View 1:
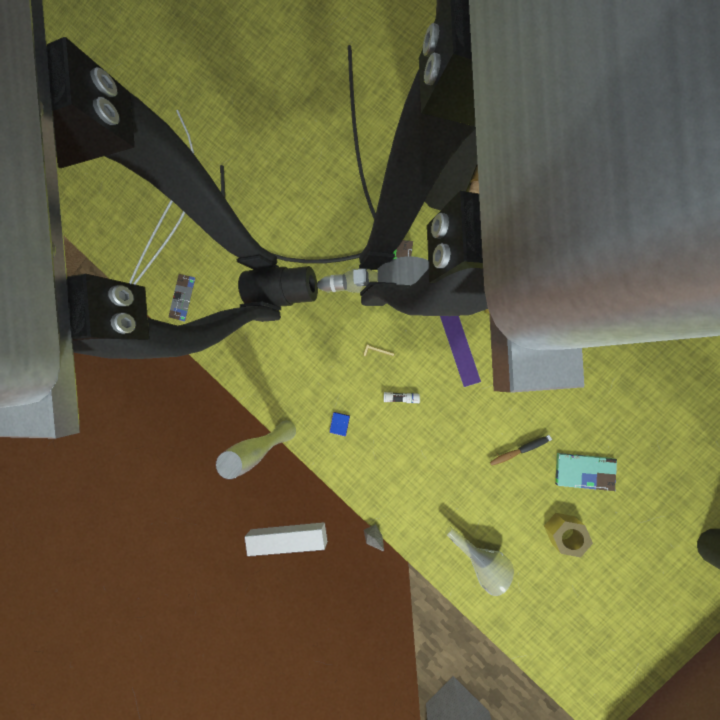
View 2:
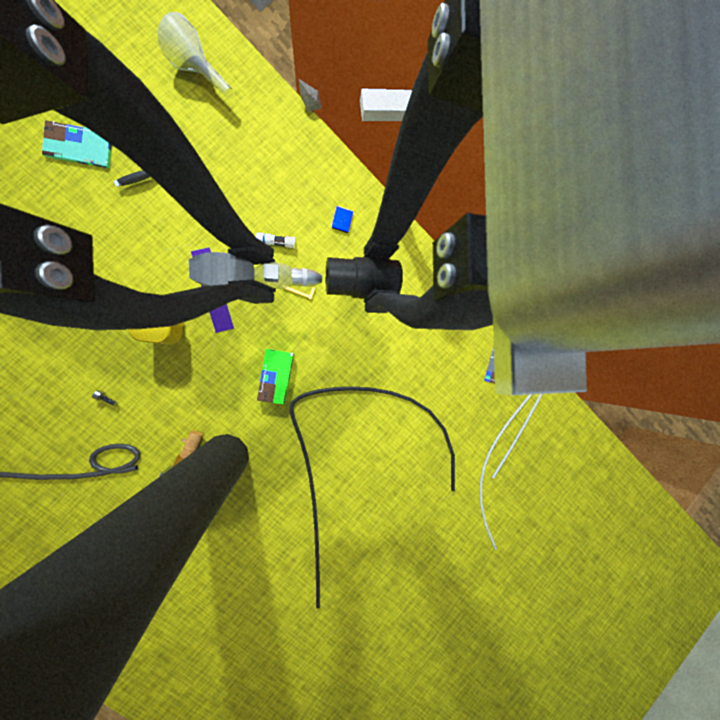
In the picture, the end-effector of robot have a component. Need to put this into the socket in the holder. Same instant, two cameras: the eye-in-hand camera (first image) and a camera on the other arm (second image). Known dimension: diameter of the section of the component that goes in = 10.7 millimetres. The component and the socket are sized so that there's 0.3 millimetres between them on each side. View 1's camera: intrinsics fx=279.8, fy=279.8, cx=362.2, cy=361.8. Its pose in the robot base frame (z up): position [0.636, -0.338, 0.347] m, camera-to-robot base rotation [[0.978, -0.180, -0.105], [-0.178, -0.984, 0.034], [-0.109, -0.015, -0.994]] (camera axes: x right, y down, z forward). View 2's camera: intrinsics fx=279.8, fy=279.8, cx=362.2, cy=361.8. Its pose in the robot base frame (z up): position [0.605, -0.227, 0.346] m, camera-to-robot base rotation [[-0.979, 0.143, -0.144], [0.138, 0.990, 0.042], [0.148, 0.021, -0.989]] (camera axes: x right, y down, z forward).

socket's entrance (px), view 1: (312,284)
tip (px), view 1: (318,285)
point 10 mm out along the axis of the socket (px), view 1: (326,282)
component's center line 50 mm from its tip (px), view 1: (393,276)
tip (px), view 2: (321,279)
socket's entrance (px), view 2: (326,276)
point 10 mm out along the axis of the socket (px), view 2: (310,275)
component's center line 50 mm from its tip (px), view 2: (236,273)
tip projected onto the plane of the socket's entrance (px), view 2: (326,279)
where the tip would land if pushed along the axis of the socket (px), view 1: (315,285)
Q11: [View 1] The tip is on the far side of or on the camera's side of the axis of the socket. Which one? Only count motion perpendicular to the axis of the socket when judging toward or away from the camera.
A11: far side
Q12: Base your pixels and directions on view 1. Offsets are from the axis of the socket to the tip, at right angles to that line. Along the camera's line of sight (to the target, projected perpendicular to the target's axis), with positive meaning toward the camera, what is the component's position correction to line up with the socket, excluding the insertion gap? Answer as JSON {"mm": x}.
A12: {"mm": 5}
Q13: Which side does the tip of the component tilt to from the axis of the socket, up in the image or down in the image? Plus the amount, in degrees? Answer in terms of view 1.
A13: down, 0.8°
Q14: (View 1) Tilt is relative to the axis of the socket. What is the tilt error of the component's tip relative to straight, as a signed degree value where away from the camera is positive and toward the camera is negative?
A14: +2.3°
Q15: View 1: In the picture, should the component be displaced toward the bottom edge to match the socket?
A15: No
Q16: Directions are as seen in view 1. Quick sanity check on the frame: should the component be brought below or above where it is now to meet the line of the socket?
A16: Above
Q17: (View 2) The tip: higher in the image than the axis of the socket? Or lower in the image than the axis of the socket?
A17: lower
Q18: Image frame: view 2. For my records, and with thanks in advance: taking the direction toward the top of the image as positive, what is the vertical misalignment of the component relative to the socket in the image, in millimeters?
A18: -2 mm
